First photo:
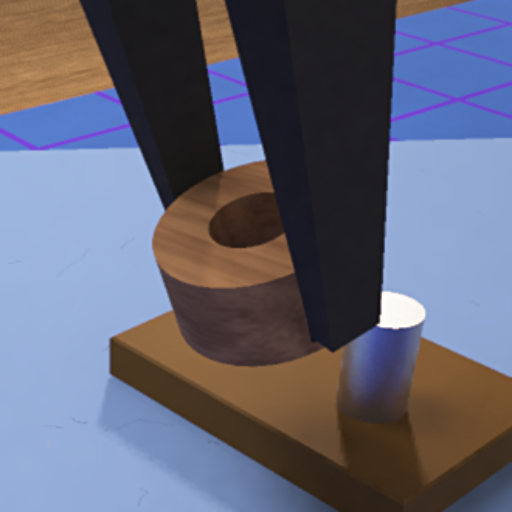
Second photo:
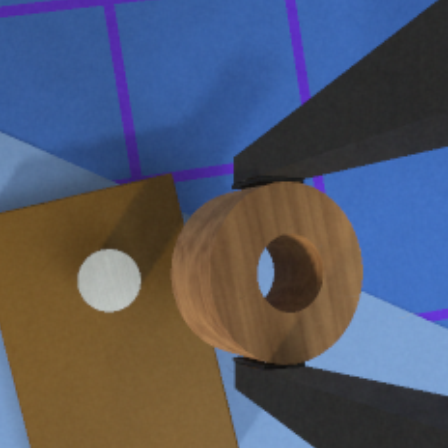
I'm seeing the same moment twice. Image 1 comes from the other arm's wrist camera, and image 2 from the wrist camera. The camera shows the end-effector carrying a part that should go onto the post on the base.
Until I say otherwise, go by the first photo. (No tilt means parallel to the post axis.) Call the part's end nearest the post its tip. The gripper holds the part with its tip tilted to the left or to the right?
The tip is tilted to the right.
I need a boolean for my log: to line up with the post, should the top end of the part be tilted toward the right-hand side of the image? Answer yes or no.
yes
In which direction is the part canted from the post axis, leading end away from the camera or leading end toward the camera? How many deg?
away, 13°
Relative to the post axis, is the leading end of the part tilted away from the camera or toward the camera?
away
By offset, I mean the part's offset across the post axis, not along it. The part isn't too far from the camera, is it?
No, it isn't.
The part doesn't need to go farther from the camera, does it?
Yes, it does.
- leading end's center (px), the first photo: [273, 299]
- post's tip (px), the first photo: [387, 309]
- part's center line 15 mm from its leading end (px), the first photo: [257, 240]
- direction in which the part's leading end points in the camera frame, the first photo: [0.31, 0.69, 0.66]
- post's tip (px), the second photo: [109, 280]
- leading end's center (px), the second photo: [244, 272]
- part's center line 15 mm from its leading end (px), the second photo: [278, 273]
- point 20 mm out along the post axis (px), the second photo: [105, 281]
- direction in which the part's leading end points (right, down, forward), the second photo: [-0.44, -0.02, 0.90]
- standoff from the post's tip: 0.012 m
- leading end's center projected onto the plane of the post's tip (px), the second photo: [236, 272]
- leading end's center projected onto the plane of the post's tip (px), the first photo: [267, 349]
